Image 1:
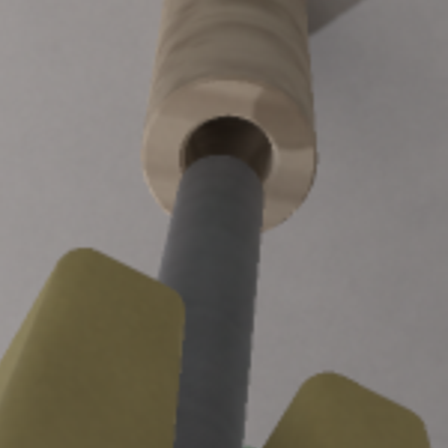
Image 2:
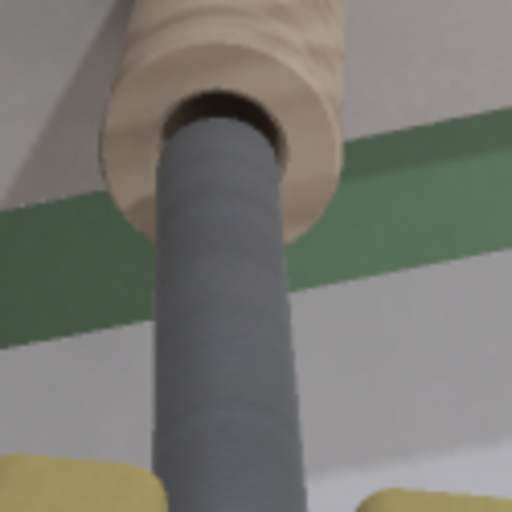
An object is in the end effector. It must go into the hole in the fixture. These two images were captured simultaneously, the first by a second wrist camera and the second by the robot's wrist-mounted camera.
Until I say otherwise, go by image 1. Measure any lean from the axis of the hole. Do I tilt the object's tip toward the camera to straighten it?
Yes.
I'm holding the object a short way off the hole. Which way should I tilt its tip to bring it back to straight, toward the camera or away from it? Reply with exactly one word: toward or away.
toward
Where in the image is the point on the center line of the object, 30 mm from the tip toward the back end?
(195, 357)
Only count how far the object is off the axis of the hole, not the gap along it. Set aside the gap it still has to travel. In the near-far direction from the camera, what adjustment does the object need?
Move it nearer the camera.
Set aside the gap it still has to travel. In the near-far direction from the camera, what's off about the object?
It's too far from the camera.
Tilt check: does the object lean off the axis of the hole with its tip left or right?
right
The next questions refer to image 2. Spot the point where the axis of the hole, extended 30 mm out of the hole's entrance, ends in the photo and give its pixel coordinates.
(183, 391)
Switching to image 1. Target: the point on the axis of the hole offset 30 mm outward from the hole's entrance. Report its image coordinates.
(221, 354)
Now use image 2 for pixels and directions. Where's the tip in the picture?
(216, 165)
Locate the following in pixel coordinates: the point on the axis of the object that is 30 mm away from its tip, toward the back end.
(227, 466)
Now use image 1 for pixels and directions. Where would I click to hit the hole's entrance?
(228, 159)
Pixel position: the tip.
(221, 194)
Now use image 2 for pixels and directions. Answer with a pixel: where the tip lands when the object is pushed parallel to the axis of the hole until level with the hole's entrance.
(221, 136)
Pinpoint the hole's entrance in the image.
(219, 152)
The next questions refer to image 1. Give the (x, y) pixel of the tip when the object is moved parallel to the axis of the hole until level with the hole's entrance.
(222, 169)
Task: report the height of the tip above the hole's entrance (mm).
4.5 mm
